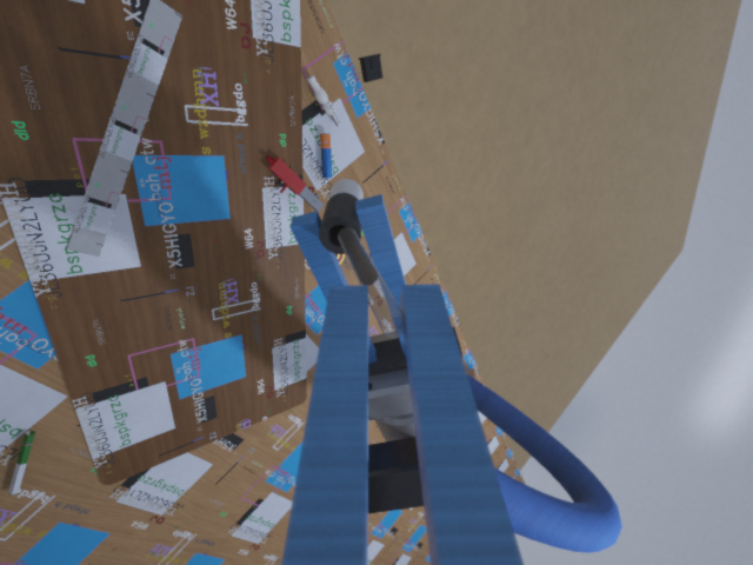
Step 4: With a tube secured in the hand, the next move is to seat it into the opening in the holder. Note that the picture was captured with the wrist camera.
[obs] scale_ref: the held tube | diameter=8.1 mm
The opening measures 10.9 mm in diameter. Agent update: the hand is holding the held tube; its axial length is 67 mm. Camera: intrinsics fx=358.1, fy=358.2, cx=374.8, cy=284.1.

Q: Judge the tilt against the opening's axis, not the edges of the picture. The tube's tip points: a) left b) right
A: a
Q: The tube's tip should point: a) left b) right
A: b
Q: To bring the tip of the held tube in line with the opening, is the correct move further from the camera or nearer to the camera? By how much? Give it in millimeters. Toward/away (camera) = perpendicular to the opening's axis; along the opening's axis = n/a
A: Further, 2 mm
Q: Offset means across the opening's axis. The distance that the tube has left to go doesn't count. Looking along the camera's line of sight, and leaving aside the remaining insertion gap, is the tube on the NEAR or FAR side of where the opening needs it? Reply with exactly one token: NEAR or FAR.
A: NEAR
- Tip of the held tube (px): (346, 235)
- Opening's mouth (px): (340, 236)
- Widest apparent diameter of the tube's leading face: 16 px
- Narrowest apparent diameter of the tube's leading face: 15 px
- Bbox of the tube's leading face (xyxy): [338, 227, 354, 242]
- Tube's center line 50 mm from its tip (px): (379, 296)
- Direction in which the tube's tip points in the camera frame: [-0.28, -0.53, 0.80]
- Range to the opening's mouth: 16.4 cm
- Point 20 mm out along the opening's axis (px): (336, 257)
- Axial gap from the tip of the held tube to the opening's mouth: 1 mm
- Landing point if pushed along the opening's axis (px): (346, 233)
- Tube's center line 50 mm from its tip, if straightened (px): (338, 299)
